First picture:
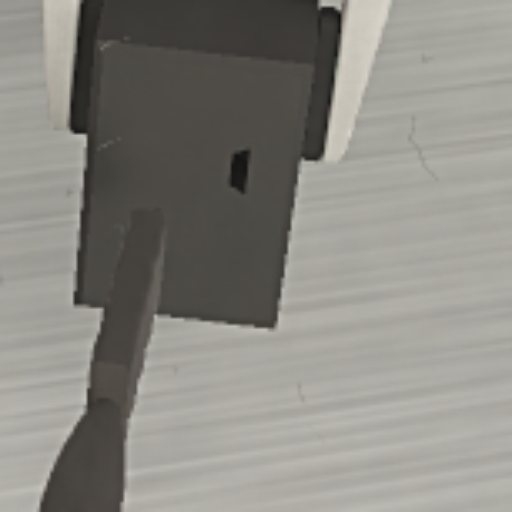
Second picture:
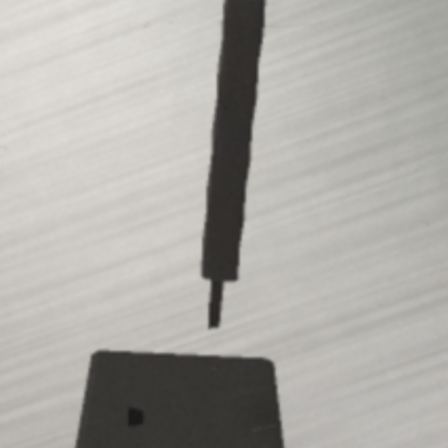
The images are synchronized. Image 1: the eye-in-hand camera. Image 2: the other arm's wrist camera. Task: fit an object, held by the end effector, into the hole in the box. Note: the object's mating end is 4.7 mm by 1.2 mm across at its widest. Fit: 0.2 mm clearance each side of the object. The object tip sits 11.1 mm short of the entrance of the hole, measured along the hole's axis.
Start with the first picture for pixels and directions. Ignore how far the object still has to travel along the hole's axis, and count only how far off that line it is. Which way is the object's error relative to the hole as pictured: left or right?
Left
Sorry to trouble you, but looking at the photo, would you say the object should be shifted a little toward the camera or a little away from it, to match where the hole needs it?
toward
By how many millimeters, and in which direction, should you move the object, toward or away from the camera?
1 mm toward the camera
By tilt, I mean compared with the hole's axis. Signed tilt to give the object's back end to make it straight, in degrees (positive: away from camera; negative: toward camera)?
+4°
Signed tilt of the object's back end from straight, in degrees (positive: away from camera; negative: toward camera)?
-4°
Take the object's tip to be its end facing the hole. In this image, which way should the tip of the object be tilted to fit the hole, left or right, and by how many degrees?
Left, 2 degrees
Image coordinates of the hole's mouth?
(239, 170)
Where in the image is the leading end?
(152, 227)
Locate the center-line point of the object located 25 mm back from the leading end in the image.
(120, 352)
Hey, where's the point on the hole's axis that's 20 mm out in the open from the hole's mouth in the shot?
(225, 275)
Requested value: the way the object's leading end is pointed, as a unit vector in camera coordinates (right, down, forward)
[0.16, -0.57, 0.81]
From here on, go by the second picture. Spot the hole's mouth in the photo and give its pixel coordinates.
(135, 416)
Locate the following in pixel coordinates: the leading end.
(213, 320)
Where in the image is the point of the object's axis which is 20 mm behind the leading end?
(231, 140)
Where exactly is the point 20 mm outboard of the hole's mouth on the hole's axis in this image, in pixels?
(142, 240)
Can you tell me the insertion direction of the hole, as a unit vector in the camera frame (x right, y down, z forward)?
[-0.04, 0.92, 0.38]
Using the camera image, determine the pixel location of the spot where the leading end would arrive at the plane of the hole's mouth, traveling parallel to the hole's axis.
(208, 415)
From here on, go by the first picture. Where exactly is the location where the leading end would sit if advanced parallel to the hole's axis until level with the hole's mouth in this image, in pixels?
(162, 171)
